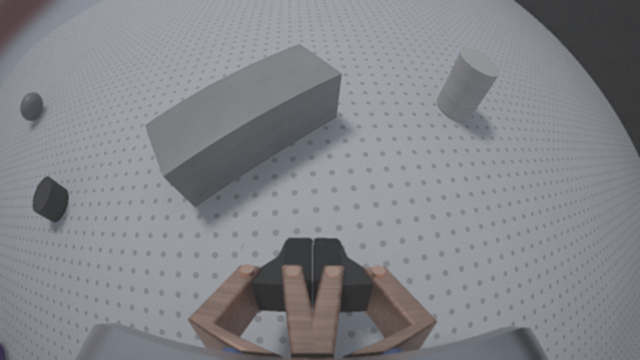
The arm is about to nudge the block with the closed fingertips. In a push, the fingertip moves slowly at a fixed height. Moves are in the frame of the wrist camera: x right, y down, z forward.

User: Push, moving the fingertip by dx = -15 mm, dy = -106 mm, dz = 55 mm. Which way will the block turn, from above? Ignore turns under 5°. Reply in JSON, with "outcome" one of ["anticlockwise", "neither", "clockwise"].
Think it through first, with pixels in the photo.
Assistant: The push goes from (312, 254) to (292, 67).
In the photo, it goes mostly up.
The center of mass is at (246, 117). Projected to the push's height, it's at (242, 105).
The push's line passes right of the center of mass.
Pushing up, right of the center of mass, turns it counterclockwise.
Answer: {"outcome": "anticlockwise"}

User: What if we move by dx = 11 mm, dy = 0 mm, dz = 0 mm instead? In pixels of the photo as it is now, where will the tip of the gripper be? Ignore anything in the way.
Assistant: (338, 254)

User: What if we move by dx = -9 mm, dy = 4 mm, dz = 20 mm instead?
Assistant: (295, 250)

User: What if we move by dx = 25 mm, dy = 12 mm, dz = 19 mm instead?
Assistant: (365, 264)

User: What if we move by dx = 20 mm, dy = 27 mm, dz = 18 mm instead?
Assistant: (354, 293)

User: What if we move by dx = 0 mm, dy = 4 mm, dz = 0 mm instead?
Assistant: (312, 263)
